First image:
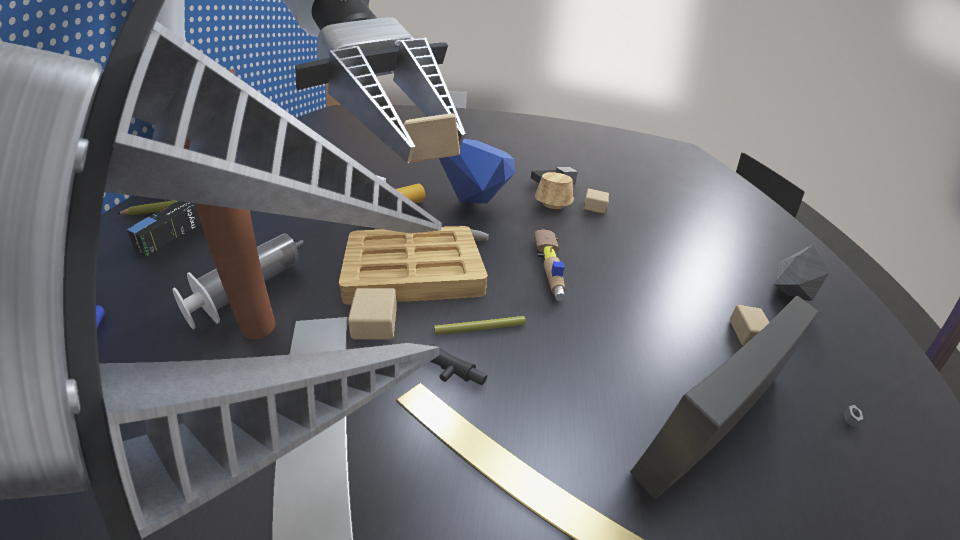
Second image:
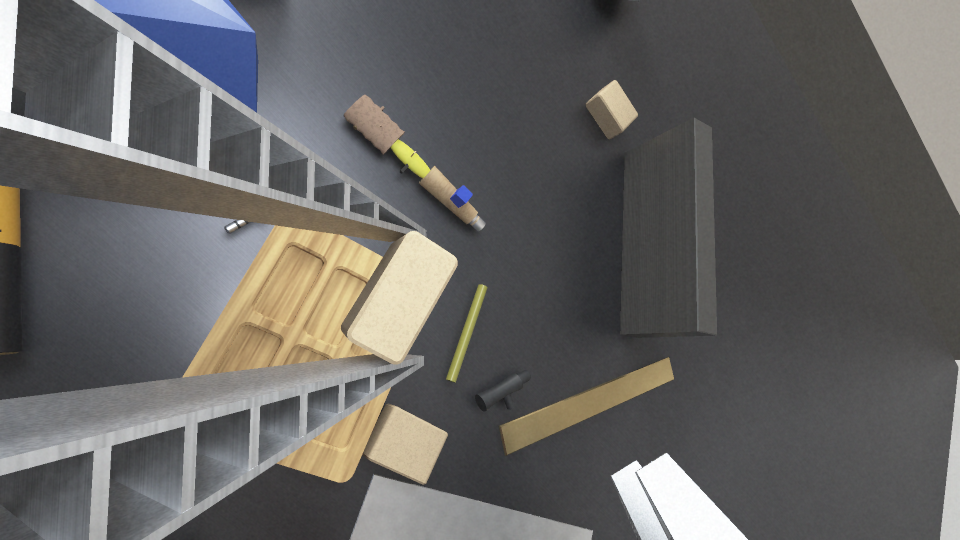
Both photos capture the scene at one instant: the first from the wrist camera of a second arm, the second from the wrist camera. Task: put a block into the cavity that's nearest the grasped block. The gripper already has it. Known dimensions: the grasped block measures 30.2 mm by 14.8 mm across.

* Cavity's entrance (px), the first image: (436, 251)
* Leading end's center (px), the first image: (434, 156)
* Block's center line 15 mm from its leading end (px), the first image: (431, 132)
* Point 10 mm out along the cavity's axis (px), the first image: (436, 238)
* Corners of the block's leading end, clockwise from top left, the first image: (412, 157), (457, 150), (459, 155), (410, 162)
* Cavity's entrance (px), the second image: (338, 306)
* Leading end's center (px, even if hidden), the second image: (388, 296)
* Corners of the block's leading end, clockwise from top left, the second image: (394, 243), (432, 266), (382, 351), (342, 329)
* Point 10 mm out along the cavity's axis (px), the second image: (343, 304)
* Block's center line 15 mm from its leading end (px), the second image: (398, 296)
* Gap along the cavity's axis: 68 mm
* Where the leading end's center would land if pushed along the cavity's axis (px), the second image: (340, 313)
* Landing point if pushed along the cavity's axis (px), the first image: (433, 253)

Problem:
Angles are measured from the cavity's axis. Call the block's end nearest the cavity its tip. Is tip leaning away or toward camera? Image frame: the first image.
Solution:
toward

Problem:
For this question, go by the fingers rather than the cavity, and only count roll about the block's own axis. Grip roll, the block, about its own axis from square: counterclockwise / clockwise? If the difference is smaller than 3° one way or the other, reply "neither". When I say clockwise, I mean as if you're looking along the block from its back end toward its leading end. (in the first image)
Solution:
Clockwise

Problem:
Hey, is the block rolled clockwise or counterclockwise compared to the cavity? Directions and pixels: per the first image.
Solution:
Clockwise
